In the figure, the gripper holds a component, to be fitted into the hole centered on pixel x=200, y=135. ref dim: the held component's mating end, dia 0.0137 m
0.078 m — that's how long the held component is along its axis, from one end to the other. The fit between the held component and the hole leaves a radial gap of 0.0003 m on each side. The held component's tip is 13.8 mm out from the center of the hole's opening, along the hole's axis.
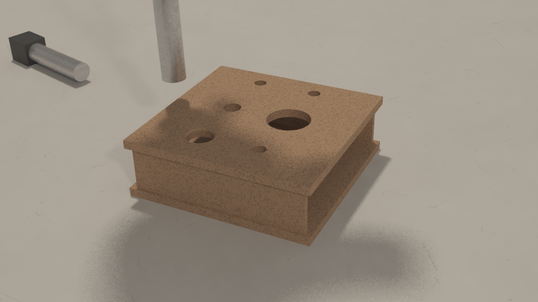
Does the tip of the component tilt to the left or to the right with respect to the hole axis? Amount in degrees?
right, 1 deg
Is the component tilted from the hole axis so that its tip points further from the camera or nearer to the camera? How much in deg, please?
nearer, 1 deg
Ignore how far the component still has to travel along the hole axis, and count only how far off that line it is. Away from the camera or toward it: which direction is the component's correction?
Toward the camera.
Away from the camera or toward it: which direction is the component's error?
Away from the camera.
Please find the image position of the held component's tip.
[174, 77]
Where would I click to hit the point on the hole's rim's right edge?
[213, 134]
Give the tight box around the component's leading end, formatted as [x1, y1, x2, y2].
[161, 73, 186, 83]
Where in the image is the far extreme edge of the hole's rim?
[199, 128]
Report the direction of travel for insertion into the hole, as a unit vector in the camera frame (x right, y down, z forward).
[0.02, 0.86, 0.51]
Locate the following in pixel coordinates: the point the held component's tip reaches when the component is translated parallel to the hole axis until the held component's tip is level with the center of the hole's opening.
[176, 100]
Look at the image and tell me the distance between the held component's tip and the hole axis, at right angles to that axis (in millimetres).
45 mm
